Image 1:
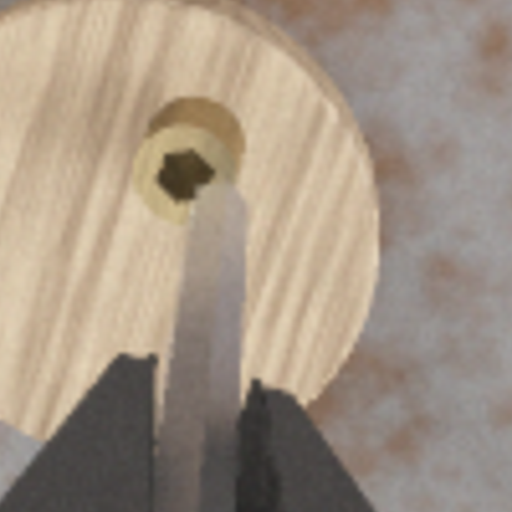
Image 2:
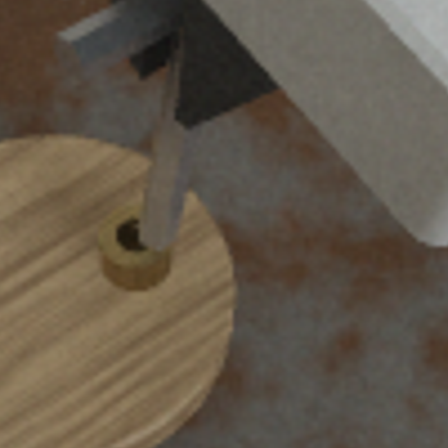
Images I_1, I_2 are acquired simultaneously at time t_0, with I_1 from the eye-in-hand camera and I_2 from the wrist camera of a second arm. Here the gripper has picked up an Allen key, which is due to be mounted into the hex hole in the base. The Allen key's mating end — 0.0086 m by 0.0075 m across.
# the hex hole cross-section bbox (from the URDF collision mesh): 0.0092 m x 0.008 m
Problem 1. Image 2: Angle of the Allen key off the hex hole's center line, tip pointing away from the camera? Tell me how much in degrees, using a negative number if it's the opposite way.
-1
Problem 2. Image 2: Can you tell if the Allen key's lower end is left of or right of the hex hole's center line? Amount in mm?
4.3 mm right
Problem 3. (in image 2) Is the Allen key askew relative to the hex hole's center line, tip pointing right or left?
left
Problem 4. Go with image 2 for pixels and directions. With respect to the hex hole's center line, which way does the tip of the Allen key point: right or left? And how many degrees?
6° left
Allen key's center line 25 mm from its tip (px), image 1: x=209, y=293
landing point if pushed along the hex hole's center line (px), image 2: x=156, y=251
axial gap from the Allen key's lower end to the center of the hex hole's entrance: 7.5 mm
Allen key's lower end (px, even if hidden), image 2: x=156, y=234
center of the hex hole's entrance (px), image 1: x=184, y=176
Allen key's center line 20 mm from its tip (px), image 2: x=167, y=183
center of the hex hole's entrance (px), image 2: x=135, y=235
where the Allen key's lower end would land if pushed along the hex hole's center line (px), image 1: x=225, y=183
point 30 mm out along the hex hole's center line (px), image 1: x=147, y=289
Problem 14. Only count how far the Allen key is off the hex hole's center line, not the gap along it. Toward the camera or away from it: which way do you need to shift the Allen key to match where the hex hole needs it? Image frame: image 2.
Away
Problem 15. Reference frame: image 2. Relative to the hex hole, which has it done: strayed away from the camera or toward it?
toward
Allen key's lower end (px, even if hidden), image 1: x=218, y=208
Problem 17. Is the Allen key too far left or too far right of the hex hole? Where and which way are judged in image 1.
right
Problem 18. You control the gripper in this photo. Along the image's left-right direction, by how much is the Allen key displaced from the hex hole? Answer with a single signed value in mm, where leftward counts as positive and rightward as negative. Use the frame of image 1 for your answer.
-6.0 mm
